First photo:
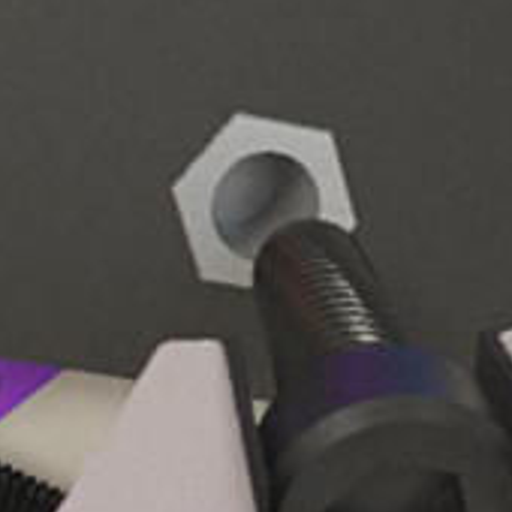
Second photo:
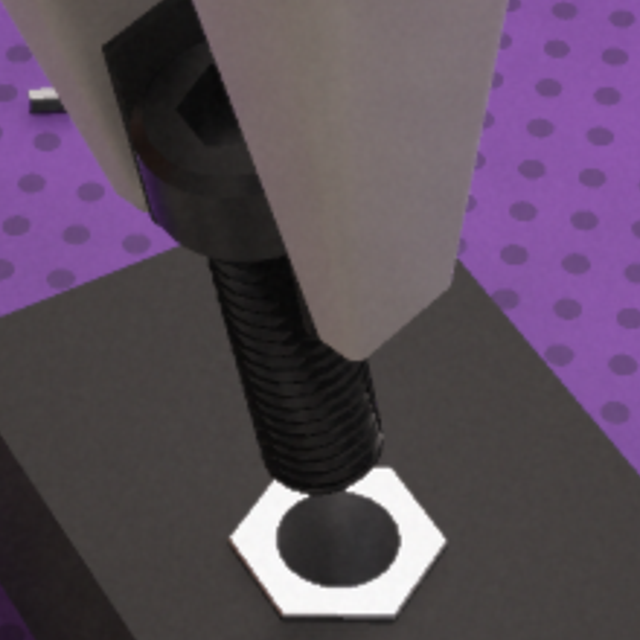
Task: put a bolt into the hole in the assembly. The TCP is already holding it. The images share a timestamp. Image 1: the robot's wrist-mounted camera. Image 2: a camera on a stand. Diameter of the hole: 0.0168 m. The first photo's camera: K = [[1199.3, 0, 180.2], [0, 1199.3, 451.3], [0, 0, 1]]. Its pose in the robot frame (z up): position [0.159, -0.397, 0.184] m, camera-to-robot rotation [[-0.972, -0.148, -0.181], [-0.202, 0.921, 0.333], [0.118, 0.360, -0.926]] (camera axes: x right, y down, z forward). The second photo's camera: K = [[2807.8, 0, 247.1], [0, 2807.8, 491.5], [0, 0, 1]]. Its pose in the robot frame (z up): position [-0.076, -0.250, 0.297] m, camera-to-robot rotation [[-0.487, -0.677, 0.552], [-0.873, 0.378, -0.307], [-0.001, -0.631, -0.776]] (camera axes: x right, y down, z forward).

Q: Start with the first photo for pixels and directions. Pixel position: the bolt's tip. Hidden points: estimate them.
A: [308, 272]
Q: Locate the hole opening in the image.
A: [266, 207]
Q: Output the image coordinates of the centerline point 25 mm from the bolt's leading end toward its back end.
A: [336, 351]
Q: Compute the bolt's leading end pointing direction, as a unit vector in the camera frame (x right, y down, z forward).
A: [-0.04, -0.50, 0.87]
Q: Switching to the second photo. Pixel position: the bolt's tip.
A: [323, 448]
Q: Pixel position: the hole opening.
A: [338, 539]
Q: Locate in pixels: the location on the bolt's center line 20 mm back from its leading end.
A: [298, 347]
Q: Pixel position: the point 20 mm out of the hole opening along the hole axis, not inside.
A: [341, 441]
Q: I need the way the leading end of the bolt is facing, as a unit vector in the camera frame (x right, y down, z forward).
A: [0.17, 0.59, 0.79]
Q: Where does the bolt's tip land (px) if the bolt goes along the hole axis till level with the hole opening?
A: [319, 563]
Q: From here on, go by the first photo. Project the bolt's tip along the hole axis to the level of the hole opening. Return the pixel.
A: [274, 238]
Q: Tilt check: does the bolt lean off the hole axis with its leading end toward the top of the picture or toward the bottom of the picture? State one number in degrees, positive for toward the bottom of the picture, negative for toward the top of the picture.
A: -9
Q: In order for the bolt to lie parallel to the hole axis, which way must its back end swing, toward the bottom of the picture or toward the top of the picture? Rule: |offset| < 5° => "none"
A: Up
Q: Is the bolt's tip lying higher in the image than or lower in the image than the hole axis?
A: Lower
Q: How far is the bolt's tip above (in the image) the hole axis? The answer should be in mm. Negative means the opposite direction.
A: -5
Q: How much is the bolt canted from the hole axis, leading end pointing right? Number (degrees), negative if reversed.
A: 5
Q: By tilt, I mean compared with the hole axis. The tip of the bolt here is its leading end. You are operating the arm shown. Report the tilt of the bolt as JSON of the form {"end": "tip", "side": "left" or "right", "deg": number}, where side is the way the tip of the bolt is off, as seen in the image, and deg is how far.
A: {"end": "tip", "side": "right", "deg": 5}
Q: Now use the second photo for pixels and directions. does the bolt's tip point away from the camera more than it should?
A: yes
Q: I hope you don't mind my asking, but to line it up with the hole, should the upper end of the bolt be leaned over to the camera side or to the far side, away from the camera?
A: Far side
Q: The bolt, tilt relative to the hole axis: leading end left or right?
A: Right
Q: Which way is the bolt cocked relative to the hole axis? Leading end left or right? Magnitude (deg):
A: 9° right
